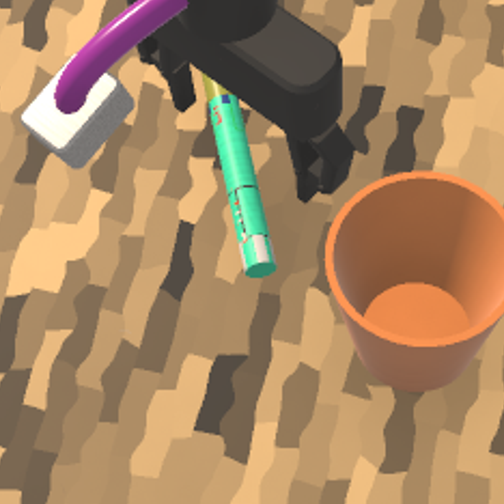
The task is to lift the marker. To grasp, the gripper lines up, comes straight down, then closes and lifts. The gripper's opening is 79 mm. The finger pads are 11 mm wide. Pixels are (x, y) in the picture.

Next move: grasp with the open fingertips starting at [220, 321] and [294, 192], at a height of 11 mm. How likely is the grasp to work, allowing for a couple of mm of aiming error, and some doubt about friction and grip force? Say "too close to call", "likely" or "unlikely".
too close to call
